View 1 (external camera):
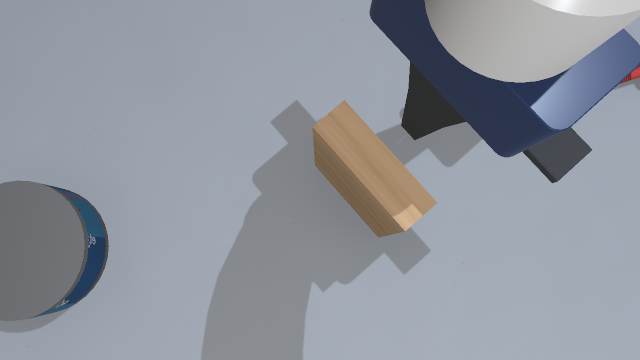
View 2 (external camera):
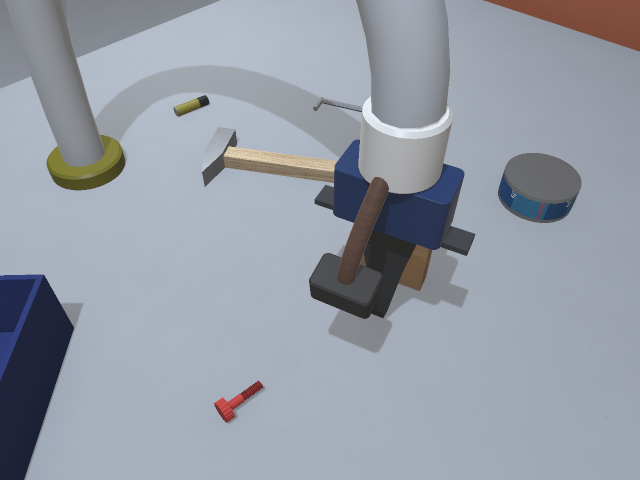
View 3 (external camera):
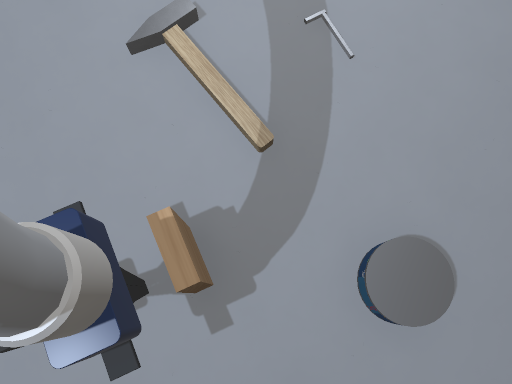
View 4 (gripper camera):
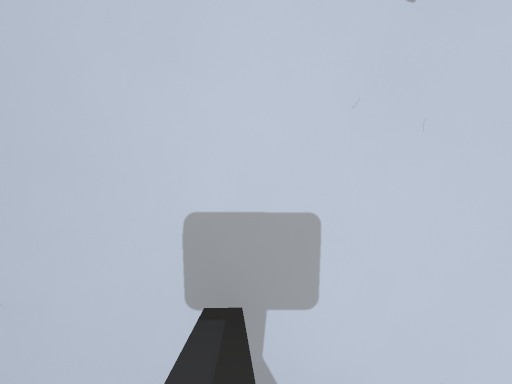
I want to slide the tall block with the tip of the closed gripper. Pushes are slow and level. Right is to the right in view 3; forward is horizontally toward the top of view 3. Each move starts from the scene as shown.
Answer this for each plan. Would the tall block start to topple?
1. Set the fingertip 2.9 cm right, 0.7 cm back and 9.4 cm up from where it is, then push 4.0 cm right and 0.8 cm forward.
Yes.
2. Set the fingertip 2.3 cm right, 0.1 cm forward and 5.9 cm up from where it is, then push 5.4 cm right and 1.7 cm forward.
Yes.
